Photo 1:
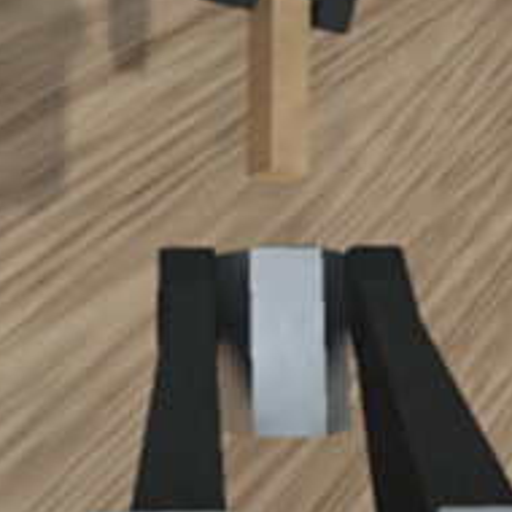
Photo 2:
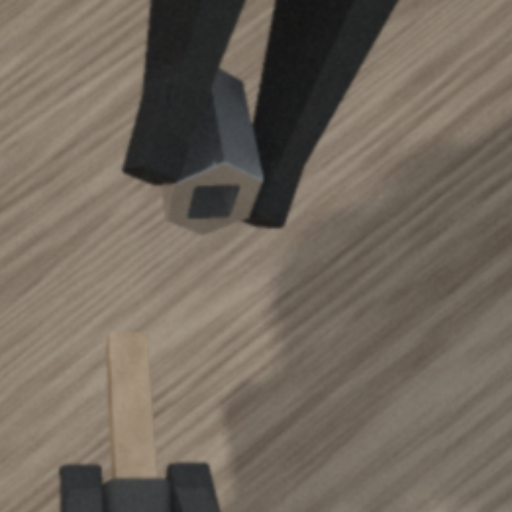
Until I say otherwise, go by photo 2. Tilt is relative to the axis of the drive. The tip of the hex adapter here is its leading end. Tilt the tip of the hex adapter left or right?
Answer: Left
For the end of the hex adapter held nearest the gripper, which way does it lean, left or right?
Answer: left
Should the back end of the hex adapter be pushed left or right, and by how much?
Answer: Right, 2.0°
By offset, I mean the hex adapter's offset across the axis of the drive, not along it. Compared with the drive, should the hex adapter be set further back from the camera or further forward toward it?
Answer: Further back
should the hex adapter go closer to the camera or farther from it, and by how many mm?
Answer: farther from the camera, 21.7 mm
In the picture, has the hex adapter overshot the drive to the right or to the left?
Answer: It has overshot to the right.
